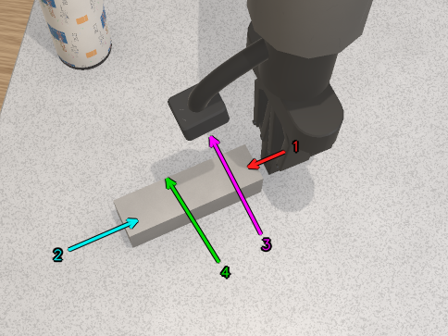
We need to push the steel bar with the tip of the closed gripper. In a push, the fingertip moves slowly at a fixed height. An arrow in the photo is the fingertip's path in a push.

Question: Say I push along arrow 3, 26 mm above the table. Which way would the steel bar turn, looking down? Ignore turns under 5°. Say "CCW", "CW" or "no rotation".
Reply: CCW

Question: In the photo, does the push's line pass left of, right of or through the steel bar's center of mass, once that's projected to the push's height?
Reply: Right of it

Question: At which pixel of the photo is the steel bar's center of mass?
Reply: (189, 196)

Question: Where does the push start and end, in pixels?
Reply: From (260, 233) to (211, 137)
